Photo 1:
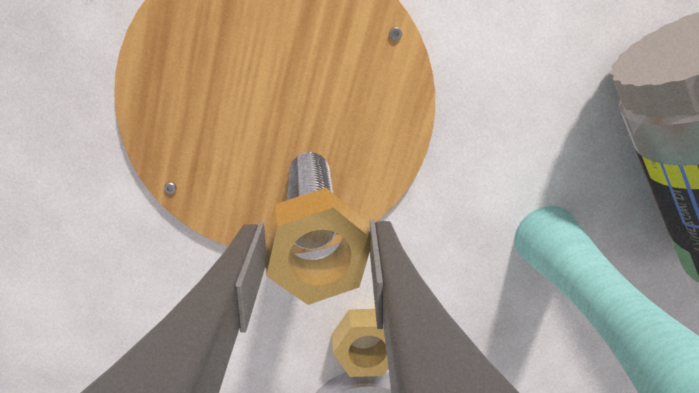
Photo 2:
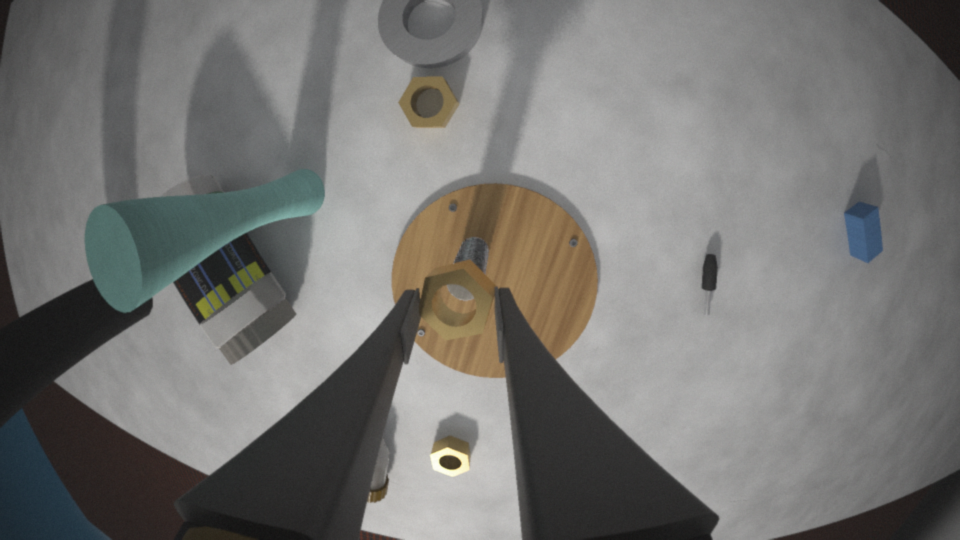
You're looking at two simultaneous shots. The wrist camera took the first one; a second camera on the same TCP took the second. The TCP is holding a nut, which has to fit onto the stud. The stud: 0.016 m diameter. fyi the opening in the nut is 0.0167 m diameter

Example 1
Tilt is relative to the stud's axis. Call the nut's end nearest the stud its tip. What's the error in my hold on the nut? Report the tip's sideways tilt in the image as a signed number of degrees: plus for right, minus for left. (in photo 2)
6°

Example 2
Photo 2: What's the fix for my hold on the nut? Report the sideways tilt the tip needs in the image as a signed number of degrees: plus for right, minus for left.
-6°

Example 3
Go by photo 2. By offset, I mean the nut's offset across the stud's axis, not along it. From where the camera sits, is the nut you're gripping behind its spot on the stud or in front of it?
Behind

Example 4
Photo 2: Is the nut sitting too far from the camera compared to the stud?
Yes

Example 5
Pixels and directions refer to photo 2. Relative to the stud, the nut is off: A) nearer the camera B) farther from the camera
B
